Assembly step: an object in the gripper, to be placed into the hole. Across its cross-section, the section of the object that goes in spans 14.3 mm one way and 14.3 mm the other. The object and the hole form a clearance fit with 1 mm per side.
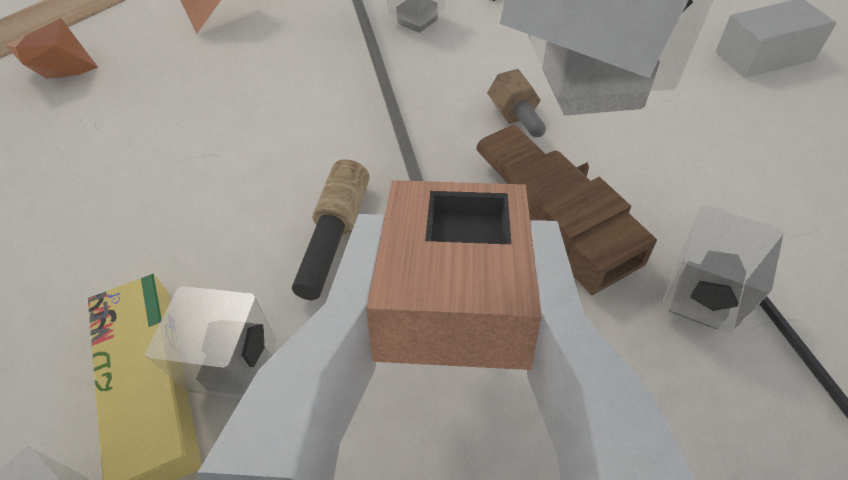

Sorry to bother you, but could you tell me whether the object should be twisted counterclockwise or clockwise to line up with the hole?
Clockwise
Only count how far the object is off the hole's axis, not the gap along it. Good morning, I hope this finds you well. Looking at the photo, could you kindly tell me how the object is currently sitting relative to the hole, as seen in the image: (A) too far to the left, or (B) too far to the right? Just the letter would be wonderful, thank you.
B
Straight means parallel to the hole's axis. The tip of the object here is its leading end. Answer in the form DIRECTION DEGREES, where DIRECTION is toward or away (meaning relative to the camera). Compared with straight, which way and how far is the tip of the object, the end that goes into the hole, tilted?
away 7.6
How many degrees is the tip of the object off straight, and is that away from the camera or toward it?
7.6°, away from the camera
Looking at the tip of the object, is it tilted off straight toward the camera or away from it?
Away
